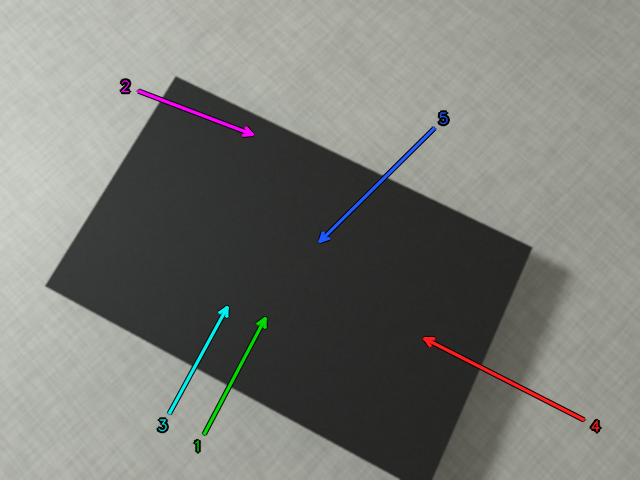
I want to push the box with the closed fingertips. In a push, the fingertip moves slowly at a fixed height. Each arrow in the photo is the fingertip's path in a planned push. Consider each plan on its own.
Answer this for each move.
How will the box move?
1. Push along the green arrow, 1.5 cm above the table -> It slides along with almost no turn.
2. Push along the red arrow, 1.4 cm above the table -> It slides along with almost no turn.
